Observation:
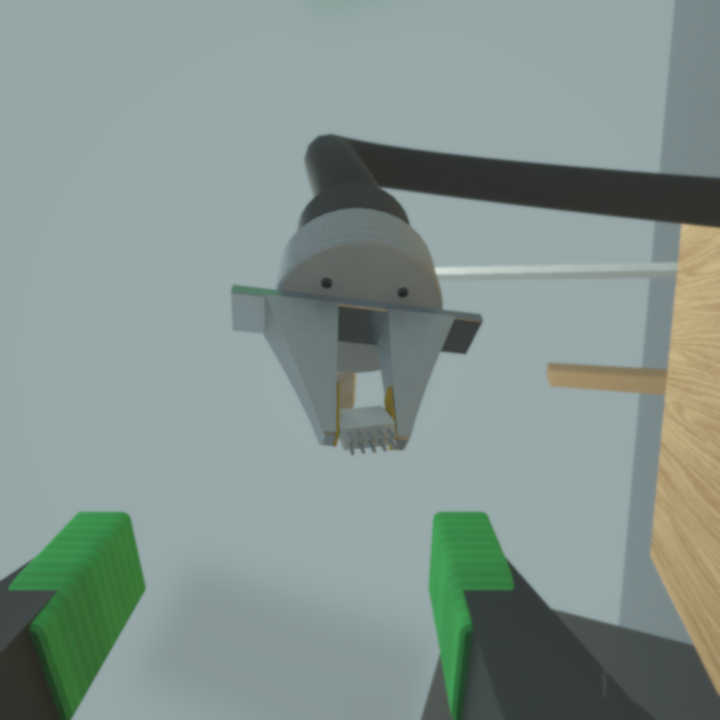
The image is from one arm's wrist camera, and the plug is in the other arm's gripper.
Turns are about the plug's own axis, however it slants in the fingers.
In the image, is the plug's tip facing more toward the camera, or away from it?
toward
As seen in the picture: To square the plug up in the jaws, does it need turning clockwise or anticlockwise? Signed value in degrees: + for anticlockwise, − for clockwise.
-10
